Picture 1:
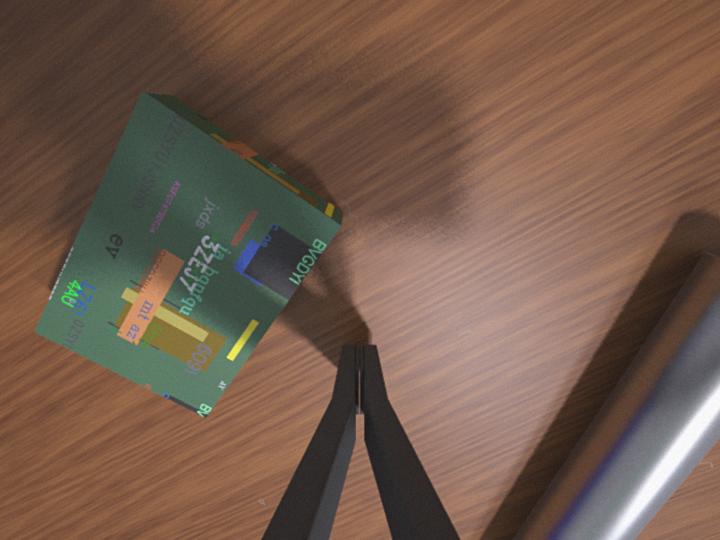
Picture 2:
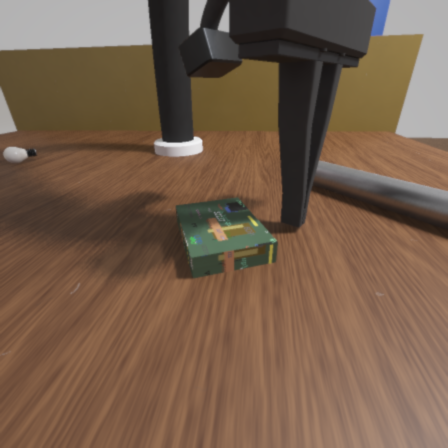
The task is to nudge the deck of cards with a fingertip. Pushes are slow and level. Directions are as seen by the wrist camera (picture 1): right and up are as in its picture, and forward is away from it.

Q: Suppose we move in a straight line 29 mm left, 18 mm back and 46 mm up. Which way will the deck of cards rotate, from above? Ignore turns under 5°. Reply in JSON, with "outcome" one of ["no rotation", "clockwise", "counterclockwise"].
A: {"outcome": "counterclockwise"}
